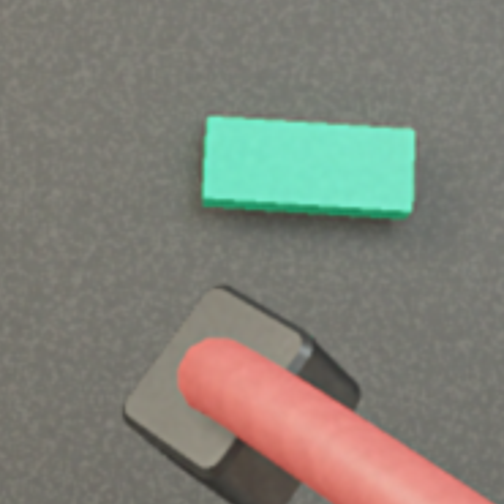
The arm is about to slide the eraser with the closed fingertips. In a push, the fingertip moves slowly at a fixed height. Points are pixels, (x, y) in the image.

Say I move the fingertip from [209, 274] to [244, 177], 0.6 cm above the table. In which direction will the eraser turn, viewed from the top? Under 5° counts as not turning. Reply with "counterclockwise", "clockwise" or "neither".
clockwise

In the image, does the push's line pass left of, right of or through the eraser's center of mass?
Left of it

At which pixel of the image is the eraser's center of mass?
[307, 168]

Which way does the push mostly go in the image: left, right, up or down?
up
